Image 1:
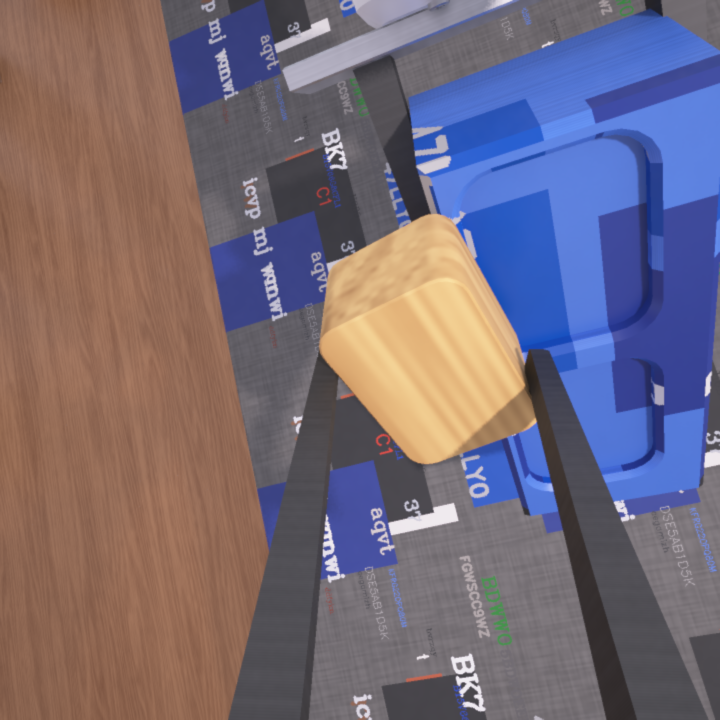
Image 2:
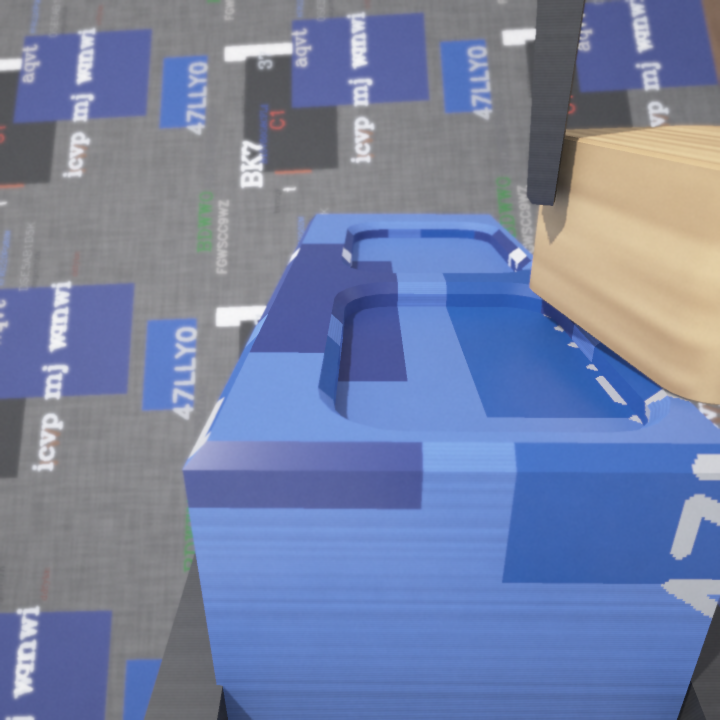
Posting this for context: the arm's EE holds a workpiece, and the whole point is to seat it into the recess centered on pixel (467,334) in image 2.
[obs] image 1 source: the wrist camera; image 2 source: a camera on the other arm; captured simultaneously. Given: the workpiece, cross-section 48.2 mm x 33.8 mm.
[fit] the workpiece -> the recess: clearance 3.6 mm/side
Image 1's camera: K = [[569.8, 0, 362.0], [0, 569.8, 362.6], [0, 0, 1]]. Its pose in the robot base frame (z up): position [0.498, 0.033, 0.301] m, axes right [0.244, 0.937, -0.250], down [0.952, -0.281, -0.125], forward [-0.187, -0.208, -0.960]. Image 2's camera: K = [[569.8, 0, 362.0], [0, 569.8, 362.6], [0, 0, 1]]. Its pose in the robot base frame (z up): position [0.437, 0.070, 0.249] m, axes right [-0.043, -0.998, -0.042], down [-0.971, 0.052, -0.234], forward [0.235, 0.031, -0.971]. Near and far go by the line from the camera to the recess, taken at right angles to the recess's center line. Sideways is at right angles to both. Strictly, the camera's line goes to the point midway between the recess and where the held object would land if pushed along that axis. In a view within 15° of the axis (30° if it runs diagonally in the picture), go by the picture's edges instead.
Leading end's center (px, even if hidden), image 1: [426, 311]
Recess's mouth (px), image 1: [563, 264]
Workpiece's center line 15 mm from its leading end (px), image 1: [430, 349]
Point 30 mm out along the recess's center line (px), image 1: [598, 348]
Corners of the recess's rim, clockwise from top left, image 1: [451, 189], [652, 125], [655, 327], [499, 364]
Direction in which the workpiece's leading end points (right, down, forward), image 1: [0.02, -0.65, 0.76]
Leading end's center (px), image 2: [680, 323]
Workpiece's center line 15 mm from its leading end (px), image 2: [704, 230]
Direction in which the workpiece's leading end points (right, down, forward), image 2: [0.01, 0.89, 0.46]
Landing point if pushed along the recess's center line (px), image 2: [678, 331]
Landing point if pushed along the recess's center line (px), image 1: [426, 308]
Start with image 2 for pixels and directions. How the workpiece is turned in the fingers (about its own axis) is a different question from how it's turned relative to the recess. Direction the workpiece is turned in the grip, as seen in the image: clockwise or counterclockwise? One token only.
counterclockwise
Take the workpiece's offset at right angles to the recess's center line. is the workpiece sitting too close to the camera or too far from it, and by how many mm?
too far from the camera, 14 mm
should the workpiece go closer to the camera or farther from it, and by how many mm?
closer to the camera, 14 mm
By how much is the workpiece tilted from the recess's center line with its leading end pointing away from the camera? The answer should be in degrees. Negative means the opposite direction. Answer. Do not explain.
3
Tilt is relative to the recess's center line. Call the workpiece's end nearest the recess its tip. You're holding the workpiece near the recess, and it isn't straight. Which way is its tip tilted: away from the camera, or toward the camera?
away
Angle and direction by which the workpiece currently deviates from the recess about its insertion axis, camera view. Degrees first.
12° counterclockwise
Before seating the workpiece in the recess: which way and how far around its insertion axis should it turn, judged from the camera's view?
clockwise 12°
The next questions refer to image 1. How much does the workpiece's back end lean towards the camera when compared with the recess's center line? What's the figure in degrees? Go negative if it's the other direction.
3
